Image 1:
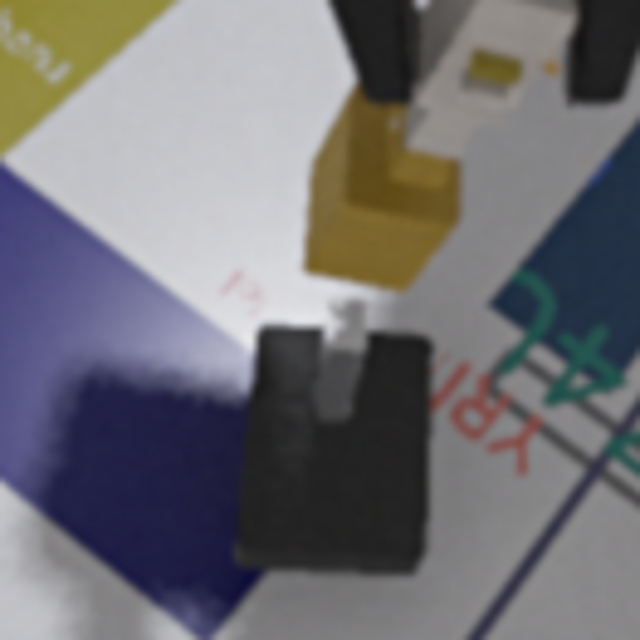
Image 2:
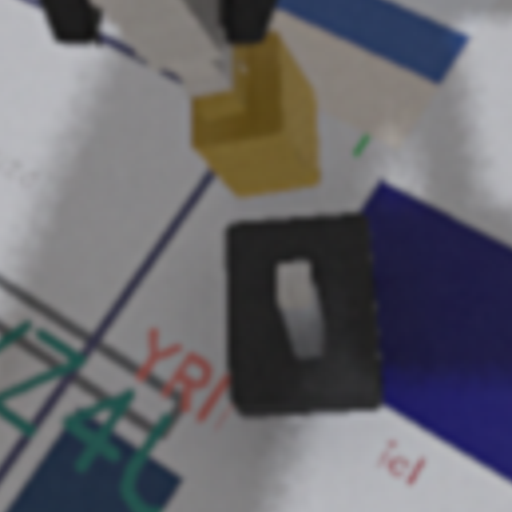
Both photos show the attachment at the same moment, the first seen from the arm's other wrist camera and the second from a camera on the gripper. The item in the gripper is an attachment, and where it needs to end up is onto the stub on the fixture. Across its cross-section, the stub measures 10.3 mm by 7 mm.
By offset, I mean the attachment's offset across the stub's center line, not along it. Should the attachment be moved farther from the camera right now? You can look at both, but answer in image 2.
No

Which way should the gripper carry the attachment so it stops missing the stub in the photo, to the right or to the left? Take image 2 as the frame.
It should carry it to the left.

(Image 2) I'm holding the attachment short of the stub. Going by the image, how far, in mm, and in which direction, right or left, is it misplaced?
3.7 mm, right

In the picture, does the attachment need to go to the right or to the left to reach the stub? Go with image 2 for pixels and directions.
It needs to go to the left.

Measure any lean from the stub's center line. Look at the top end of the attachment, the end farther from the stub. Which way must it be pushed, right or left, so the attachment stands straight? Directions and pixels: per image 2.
Right
